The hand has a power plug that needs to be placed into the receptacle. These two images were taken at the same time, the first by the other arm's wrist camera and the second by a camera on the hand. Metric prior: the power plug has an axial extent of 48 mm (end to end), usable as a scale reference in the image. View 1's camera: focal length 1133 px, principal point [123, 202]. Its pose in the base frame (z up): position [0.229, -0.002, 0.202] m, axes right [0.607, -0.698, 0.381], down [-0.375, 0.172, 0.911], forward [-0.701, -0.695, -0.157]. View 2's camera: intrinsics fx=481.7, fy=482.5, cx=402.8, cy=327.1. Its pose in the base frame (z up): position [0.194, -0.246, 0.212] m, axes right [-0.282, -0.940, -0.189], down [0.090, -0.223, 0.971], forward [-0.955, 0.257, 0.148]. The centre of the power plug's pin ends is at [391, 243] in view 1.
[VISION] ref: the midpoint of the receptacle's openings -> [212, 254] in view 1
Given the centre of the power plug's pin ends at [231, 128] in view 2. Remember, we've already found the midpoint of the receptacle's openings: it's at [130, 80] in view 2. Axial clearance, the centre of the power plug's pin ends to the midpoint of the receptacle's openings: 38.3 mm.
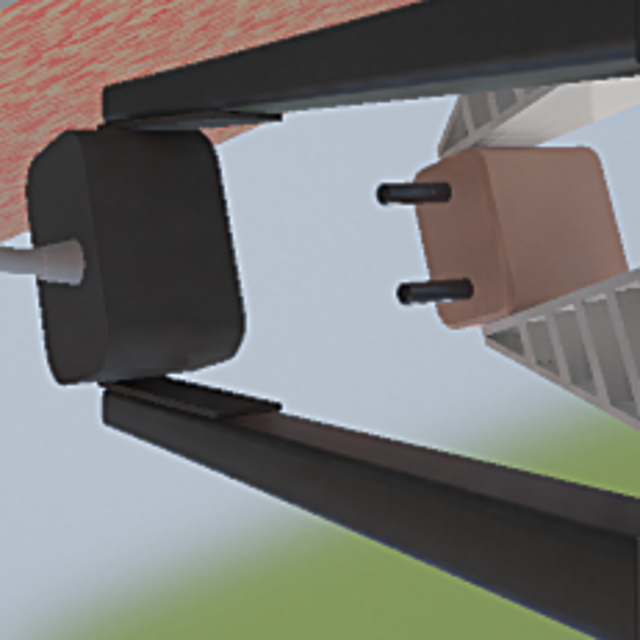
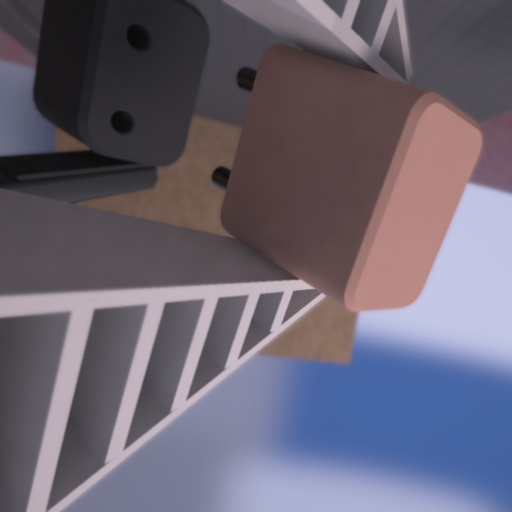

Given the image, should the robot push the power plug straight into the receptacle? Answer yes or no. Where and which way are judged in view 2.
Yes. It's lined up and straight, so push it straight in.

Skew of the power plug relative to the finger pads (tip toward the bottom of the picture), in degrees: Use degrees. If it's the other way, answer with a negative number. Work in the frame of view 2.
0

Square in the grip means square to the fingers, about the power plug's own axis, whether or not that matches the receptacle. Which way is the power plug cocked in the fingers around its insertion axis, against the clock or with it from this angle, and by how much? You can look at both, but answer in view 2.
Against the clock, 2°

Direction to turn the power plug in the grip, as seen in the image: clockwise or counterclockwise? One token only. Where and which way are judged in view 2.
clockwise
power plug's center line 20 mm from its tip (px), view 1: [473, 239]
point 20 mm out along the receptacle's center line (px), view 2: [179, 104]
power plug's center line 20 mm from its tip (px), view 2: [299, 161]
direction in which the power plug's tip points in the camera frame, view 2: [-0.77, -0.47, 0.44]
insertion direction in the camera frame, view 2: [-0.76, -0.47, 0.44]
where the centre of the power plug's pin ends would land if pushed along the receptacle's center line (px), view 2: [131, 80]
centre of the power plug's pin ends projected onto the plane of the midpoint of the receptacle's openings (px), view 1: [211, 253]
